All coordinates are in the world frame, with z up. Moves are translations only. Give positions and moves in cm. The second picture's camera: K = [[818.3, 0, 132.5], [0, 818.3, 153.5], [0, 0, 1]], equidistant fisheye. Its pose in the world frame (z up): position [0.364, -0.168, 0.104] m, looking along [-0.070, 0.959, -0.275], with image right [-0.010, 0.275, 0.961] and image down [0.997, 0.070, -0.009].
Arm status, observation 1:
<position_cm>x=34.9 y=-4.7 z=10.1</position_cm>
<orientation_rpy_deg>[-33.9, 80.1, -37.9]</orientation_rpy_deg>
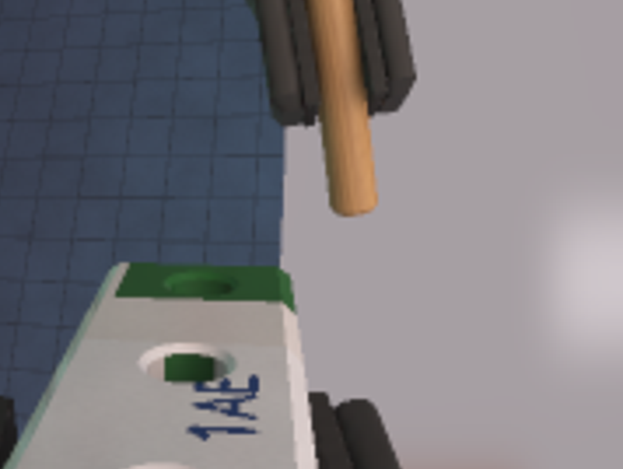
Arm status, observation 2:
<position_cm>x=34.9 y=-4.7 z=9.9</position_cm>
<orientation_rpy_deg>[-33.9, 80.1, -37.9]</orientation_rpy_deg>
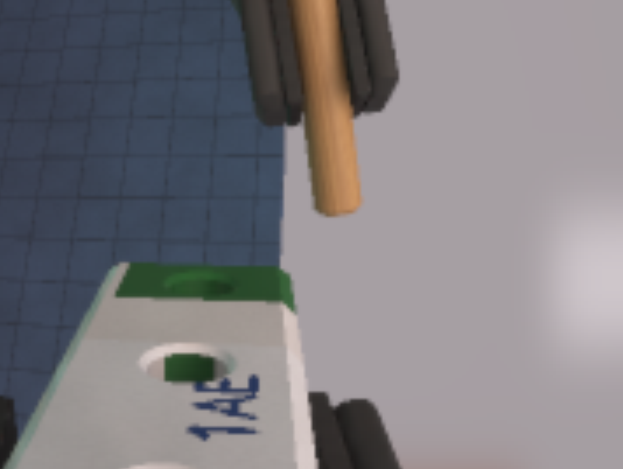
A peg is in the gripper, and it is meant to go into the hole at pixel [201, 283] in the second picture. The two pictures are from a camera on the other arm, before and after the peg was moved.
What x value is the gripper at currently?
34.9 cm

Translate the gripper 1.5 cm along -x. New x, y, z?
x=33.4 y=-4.7 z=9.9

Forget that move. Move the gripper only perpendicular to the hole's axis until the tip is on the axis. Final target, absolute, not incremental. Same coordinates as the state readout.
x=35.5 y=-7.6 z=8.4

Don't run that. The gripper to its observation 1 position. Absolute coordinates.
x=34.9 y=-4.7 z=10.1

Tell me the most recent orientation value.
[-33.9, 80.1, -37.9]
